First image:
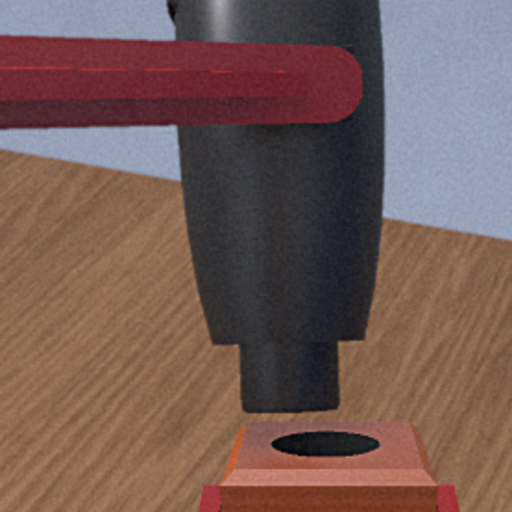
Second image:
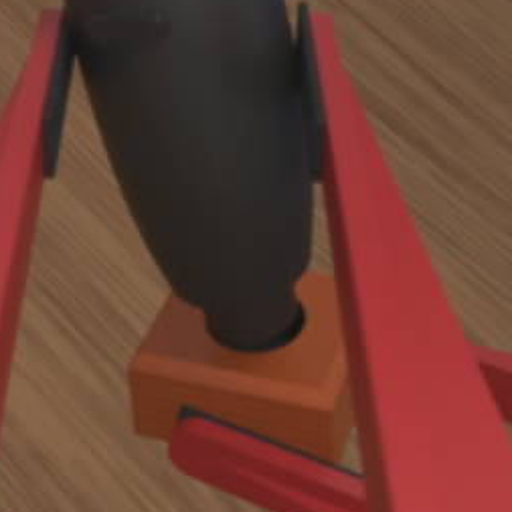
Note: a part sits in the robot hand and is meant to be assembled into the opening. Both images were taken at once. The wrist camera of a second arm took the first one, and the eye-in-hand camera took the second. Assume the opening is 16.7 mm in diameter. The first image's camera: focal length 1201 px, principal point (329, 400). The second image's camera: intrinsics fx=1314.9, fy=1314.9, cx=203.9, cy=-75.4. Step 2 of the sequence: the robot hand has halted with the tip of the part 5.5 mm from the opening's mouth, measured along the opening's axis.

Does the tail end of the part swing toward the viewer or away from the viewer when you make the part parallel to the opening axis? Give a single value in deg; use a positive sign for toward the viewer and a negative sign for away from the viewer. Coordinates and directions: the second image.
1
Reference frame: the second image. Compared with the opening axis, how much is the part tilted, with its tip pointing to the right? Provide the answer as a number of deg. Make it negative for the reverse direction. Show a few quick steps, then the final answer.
Tip at (252, 313)
50 mm back along its center line: (183, 38)
If it were straight, that would be at (235, 36)
The difference has a component of 52.0 px to the left
At about 6.93 px/mm, that's 52.0 / 6.93 = 7.5 mm
Its tail end leans asin(7.5 / 50) = 9° that way, so its tip points to the right
So: 9
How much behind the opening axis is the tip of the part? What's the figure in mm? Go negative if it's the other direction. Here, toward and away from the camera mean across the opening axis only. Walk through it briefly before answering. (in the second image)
The second image: tip at (252, 313), opening at (255, 317)
The first image: tip at (290, 410), opening at (325, 443)
Let g be the gap along the axis, d the offset away from the second image's camera, and s the offset to the right in the second image
s ≈ -0.4 mm
In the second image it looks 0.7 mm out along the axis: 0.76 g + 0.65 d = 0.7
In the first image it looks -5.3 mm across the axis (right is positive): 0.94 d + 0.35 s = -5.3
Solving: g = 5.6 mm, d = -5.5 mm
So: -5.5
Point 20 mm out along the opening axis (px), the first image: (325, 313)
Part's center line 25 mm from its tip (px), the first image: (285, 242)
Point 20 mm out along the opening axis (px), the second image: (249, 217)
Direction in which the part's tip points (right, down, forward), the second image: [0.21, 0.90, 0.37]
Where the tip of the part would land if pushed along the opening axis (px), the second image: (253, 340)
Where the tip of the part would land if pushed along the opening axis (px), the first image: (290, 446)
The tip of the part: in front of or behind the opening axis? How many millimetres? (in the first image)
1.4 mm in front
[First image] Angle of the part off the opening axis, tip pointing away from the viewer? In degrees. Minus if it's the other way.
-9
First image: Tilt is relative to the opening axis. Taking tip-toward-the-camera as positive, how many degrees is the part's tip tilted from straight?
9 degrees
